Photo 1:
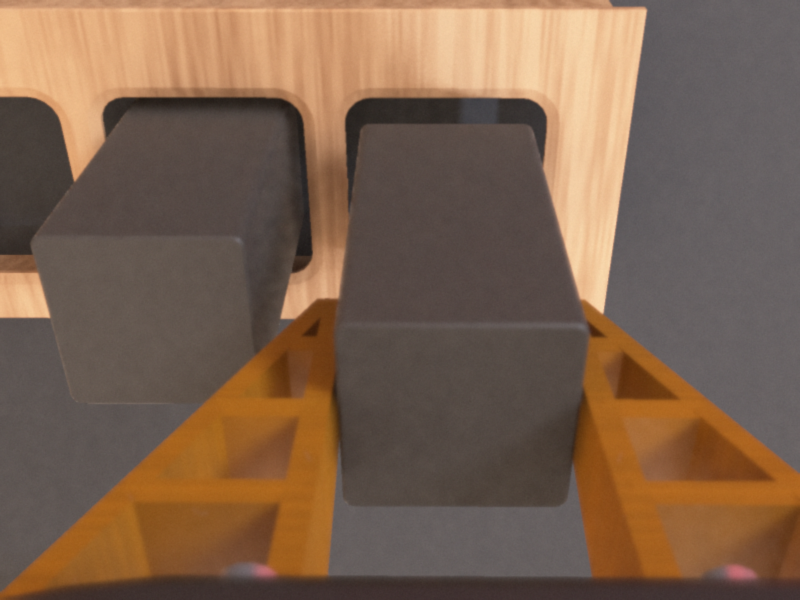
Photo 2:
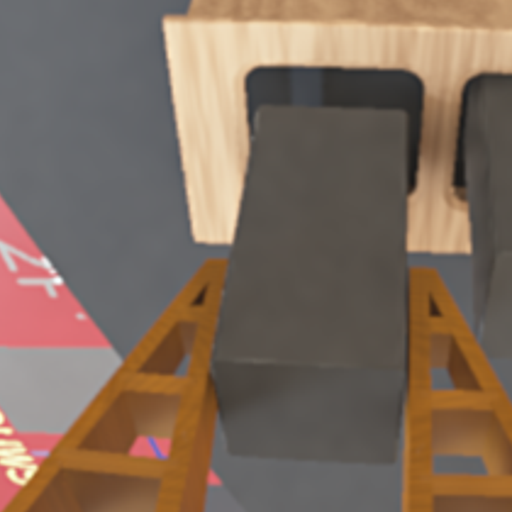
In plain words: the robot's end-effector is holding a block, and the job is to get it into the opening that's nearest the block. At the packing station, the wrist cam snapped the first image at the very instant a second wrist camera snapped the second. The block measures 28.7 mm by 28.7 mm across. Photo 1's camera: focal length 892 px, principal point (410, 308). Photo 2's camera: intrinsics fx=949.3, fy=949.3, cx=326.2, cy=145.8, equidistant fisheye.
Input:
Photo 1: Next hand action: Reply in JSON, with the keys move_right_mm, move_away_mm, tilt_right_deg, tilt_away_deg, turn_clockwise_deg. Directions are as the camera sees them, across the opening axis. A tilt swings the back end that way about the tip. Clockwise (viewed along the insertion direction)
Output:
{"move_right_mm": 0.0, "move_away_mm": 1.3, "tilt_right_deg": 0, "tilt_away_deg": 0, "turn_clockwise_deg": 0}

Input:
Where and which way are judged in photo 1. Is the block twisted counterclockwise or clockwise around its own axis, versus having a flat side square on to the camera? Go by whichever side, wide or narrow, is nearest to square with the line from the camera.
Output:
clockwise

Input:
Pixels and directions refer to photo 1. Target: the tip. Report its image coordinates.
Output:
(445, 201)

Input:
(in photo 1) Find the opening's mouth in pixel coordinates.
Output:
(444, 193)

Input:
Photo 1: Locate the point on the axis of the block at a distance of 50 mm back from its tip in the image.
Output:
(455, 377)

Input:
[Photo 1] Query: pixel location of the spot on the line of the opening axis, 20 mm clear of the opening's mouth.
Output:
(447, 248)

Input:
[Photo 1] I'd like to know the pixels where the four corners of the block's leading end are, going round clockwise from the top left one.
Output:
(360, 122), (533, 123), (521, 271), (365, 271)

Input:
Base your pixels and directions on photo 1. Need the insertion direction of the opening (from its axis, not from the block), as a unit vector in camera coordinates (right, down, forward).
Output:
[0.01, -0.55, 0.83]

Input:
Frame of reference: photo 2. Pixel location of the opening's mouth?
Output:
(333, 139)

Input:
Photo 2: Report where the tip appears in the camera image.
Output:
(332, 162)

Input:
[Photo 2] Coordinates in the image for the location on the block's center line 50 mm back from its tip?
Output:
(313, 370)

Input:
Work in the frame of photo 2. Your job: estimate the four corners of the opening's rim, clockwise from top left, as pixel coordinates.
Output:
(241, 66), (426, 72), (416, 205), (252, 198)

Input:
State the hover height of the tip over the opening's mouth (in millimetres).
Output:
5.6 mm

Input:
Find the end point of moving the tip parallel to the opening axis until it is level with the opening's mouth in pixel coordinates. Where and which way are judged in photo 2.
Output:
(334, 144)

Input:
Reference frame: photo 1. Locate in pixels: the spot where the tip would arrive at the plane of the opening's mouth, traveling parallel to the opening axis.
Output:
(444, 187)
